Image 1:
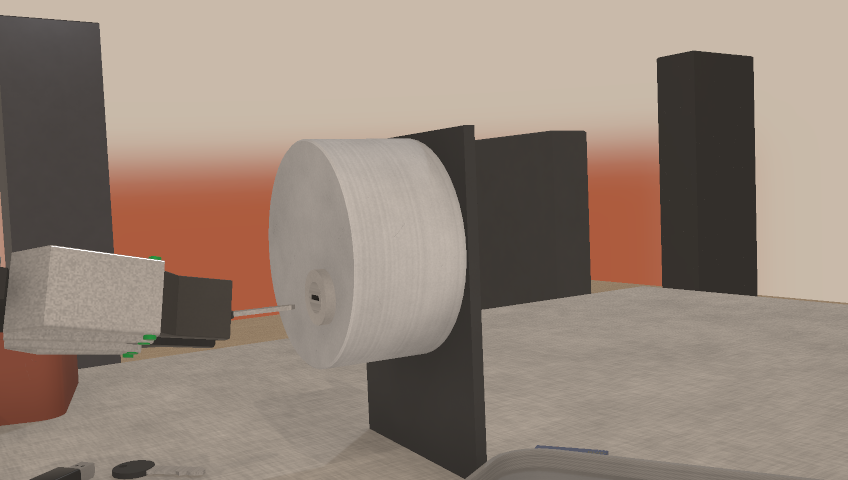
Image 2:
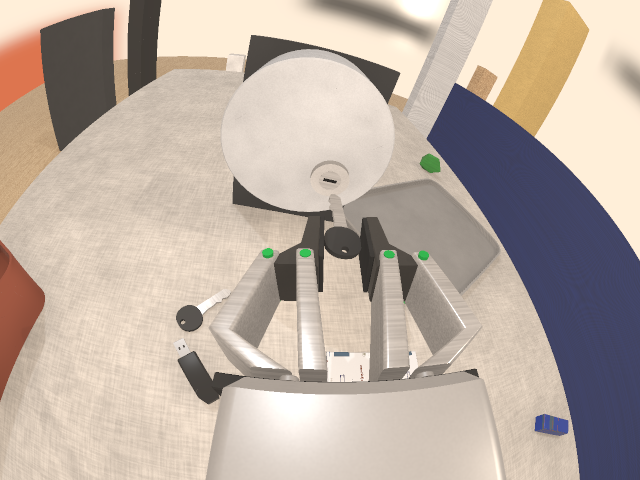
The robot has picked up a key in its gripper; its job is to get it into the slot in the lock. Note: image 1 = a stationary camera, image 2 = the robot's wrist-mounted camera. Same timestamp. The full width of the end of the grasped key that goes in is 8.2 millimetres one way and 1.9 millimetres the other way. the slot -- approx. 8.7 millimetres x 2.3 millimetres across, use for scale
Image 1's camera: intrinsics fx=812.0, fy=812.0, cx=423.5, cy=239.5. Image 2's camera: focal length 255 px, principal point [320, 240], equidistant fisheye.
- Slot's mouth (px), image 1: [315, 297]
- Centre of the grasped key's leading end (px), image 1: [293, 306]
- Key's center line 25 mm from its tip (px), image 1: [239, 313]
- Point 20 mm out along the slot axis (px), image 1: [272, 302]
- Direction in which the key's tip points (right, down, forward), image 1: [0.82, -0.06, 0.57]
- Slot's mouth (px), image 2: [330, 180]
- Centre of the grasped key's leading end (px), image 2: [332, 195]
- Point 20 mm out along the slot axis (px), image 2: [331, 200]
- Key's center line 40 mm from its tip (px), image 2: [343, 244]
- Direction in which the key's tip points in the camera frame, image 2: [-0.10, -0.75, 0.66]
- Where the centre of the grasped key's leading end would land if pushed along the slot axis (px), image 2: [331, 184]
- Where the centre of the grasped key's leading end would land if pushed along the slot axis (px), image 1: [317, 303]
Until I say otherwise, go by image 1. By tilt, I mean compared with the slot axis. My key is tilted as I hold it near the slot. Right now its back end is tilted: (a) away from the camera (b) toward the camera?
b
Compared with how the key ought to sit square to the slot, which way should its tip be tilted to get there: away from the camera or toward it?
Toward it
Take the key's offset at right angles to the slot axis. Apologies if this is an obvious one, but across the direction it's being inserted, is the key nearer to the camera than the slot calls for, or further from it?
nearer
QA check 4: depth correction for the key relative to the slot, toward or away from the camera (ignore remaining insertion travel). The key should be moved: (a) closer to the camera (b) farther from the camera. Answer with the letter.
b
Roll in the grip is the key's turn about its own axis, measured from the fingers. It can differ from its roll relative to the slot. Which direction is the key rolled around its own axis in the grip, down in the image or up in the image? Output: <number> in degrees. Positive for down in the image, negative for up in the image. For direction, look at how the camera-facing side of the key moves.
+12
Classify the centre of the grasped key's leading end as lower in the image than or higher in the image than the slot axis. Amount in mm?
Lower, 2.9 mm
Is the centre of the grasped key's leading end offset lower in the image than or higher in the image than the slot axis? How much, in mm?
Lower, 2.9 mm
